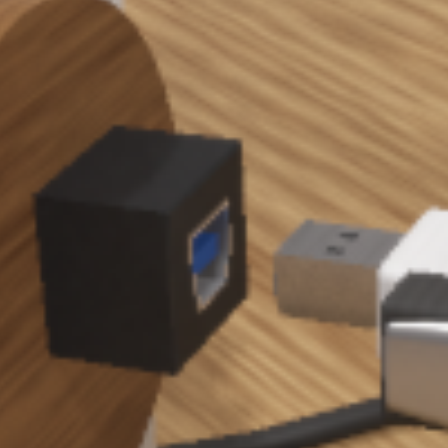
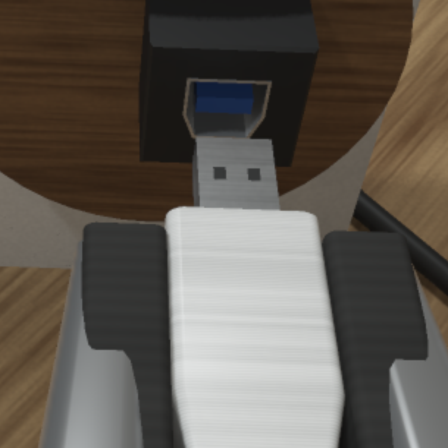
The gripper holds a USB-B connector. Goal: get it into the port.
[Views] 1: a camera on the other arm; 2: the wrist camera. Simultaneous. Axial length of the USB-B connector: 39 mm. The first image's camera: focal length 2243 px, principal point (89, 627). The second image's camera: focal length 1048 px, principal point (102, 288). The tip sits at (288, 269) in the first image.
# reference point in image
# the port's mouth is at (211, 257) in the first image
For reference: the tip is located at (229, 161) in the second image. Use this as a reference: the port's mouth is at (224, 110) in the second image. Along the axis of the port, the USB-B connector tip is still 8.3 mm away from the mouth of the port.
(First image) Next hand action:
It's lined up and straight, so push it straight in.
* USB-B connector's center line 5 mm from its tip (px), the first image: (335, 276)
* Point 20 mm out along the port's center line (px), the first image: (400, 283)
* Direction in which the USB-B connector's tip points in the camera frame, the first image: [-0.89, -0.20, 0.41]
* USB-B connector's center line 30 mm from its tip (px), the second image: (248, 389)
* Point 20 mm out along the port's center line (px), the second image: (236, 239)
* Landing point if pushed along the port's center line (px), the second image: (224, 111)
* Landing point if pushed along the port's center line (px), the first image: (211, 259)
